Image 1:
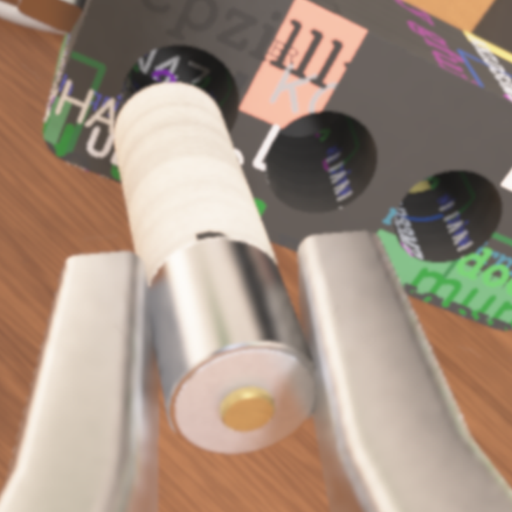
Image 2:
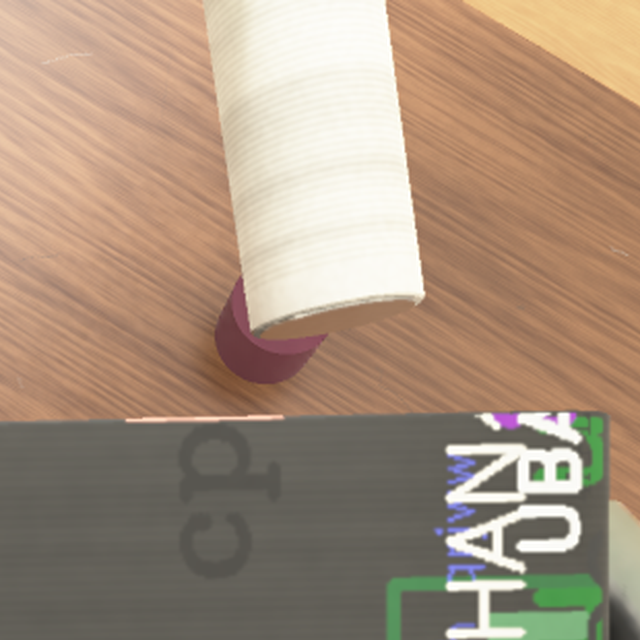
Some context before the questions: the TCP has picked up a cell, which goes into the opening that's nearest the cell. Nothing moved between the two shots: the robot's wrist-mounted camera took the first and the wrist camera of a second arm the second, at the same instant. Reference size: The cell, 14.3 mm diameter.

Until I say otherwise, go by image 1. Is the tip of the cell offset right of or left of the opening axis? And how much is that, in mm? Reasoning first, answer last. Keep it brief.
Tip at (168, 133), opening at (180, 103)
Gap along the axis ≈ 10.7 mm
Pushed straight in, it lands at (168, 98)
Its miss has a component of 11.5 px left
Scale that way ≈ 7.18 px/mm
Offset = 11.5 / 7.18 = 1.6 mm
So: left, 1.6 mm

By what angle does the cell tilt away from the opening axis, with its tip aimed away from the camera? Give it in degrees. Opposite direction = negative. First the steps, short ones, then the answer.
Tip at (168, 133)
50 mm back along its center line: (245, 404)
If it were straight, that would be at (170, 392)
The difference has a component of 17.8 px farther from the camera
At about 8.3 px/mm, that's 17.8 / 8.3 = 2.1 mm
Its rear end leans asin(2.1 / 50) = 2° that way, so its tip points closer to the camera
So: -2
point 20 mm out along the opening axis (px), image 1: (182, 173)
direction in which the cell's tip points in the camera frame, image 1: [-0.18, -0.66, 0.73]
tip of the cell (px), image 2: (336, 320)
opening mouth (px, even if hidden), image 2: (316, 446)
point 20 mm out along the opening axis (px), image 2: (314, 210)
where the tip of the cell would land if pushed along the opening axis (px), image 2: (336, 445)

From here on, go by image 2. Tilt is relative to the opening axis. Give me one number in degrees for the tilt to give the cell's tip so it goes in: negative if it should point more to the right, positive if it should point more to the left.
+7°

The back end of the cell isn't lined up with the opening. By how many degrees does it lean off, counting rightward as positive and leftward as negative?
-7°
